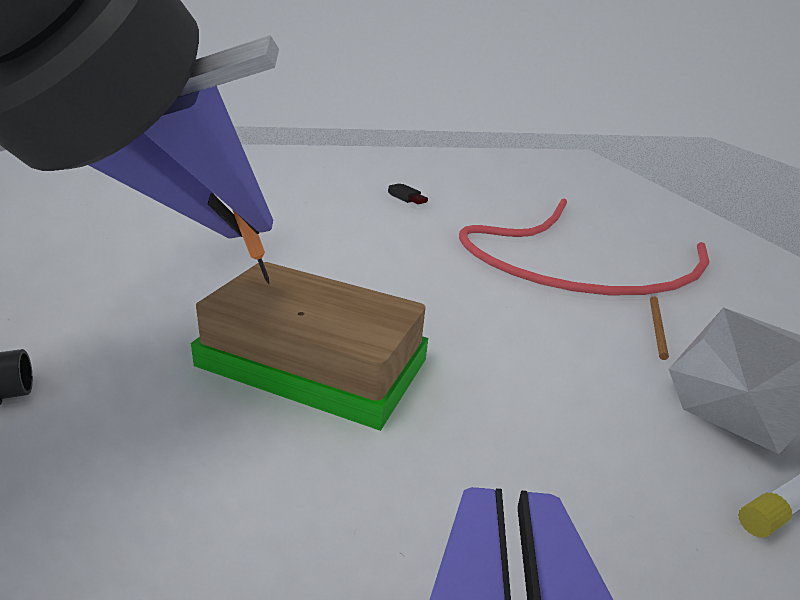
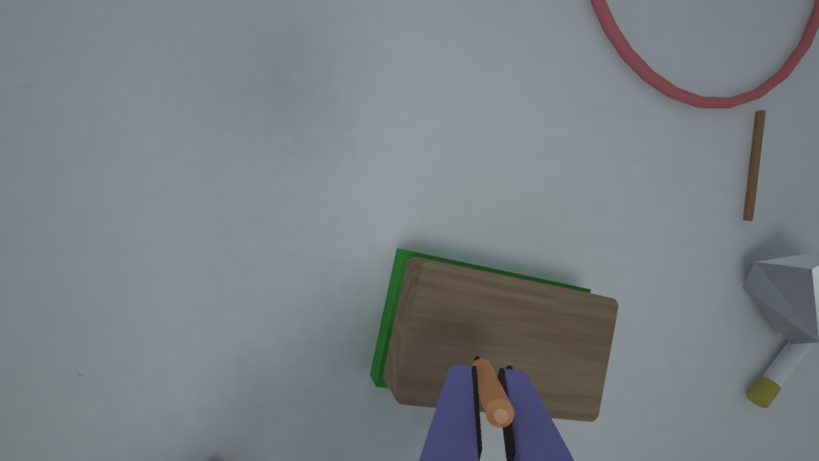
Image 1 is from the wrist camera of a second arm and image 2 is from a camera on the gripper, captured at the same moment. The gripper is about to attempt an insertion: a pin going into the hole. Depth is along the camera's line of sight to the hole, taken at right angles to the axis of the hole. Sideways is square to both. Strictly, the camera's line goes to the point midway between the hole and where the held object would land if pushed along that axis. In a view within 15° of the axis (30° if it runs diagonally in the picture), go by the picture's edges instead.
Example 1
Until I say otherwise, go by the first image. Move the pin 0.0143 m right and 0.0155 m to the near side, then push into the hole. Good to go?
Not yet. Tilt the pin's rear end 17 degrees right and 10 degrees to the near side, pivoting on its leading end. Then make that move, and guide it straight in.
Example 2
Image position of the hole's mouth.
(300, 313)
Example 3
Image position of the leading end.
(269, 284)
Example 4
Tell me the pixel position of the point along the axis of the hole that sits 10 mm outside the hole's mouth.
(300, 294)
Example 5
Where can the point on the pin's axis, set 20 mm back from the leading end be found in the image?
(254, 245)
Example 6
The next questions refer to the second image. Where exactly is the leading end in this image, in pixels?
(476, 356)
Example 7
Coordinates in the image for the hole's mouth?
(509, 369)
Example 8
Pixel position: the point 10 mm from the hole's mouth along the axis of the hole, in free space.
(523, 378)
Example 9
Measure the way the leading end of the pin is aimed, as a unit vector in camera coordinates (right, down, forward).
[0.06, 0.05, 1.00]
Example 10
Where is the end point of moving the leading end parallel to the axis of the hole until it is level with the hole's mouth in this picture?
(467, 350)
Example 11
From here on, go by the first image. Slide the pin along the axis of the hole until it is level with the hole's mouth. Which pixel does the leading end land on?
(269, 297)
